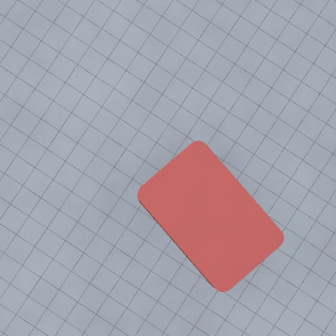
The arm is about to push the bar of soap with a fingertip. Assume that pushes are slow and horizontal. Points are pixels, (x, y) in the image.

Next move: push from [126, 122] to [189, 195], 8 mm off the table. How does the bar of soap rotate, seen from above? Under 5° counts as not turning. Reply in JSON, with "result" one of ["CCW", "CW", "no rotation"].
{"result": "no rotation"}
